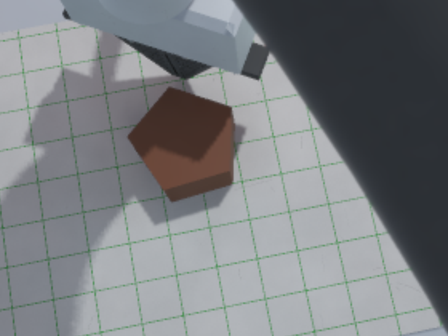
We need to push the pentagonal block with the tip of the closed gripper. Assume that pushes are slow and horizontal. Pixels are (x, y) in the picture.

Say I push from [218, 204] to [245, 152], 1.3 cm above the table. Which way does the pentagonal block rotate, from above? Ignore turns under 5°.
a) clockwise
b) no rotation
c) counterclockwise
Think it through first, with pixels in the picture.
In the picture, it goes mostly up.
The center of mass is at [187, 145].
The push's line passes right of the center of mass.
Pushing up, right of the center of mass, turns it counterclockwise.
Answer: c
